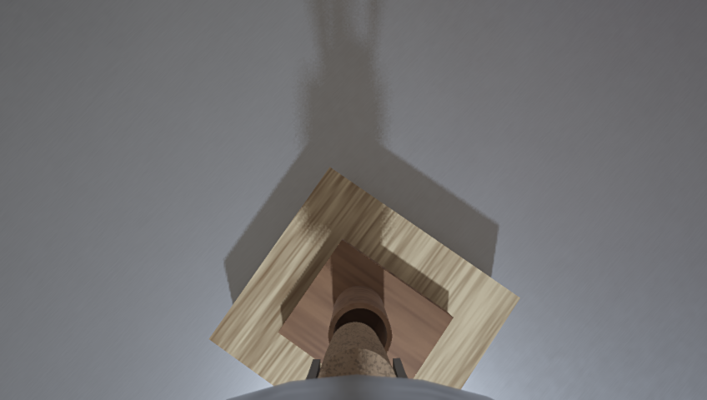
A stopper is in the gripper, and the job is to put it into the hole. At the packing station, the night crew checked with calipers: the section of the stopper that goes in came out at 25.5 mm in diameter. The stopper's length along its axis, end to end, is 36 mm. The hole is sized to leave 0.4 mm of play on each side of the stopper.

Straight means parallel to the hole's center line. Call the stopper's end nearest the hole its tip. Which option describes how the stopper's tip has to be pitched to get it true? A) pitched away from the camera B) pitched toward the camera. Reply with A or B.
B
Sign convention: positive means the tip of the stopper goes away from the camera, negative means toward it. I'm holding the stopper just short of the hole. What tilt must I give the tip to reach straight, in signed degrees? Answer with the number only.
-2
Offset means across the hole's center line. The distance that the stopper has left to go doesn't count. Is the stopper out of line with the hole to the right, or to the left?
left
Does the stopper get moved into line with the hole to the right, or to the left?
right
